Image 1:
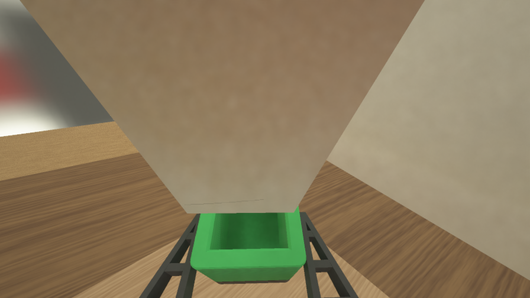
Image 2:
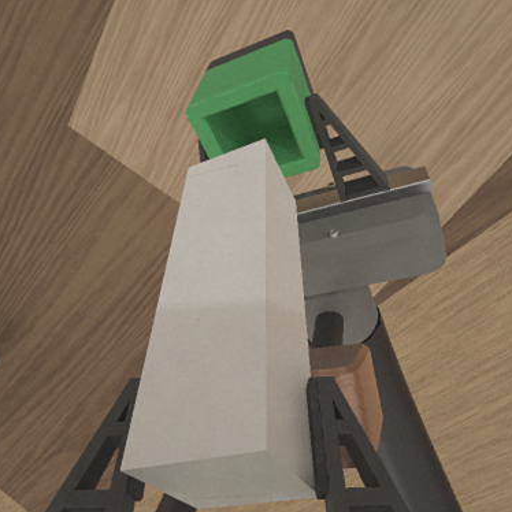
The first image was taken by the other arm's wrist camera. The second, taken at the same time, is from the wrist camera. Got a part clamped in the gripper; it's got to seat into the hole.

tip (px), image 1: [243, 167]
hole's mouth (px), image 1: [250, 209]
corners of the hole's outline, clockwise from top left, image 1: [220, 180], [281, 179], [288, 247], [208, 249]
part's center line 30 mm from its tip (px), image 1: [241, 70]
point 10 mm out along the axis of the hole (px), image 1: [249, 198]
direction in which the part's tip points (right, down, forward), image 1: [-0.08, 0.61, 0.79]
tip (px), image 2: [243, 185]
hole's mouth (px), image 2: [254, 139]
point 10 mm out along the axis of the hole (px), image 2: [251, 153]
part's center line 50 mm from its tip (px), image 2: [236, 311]
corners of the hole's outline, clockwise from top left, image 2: [203, 118], [276, 91], [303, 160], [236, 180]
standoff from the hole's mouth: 29.8 mm
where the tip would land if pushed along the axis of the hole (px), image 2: [253, 140]
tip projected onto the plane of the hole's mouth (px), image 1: [248, 209]
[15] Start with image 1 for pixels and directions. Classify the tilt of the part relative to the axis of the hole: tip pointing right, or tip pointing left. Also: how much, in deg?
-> left, 3°
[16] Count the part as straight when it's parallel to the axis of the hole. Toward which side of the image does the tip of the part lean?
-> Left
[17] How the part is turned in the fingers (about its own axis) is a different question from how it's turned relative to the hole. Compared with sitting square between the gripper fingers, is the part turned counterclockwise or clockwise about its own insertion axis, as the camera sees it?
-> Counterclockwise
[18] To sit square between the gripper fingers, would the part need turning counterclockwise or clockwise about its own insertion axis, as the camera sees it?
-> Clockwise
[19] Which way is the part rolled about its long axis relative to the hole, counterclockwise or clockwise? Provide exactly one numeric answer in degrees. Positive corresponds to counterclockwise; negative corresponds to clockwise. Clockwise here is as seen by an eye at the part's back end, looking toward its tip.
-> 1
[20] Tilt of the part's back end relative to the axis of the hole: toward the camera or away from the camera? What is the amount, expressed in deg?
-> toward, 5°
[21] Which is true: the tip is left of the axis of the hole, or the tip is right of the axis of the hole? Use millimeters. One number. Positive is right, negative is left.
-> -0.6
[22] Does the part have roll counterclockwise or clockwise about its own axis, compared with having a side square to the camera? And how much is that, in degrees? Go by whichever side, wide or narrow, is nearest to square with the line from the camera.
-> clockwise, 3°
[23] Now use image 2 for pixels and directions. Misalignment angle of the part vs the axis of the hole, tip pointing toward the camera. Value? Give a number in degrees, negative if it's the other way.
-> 1
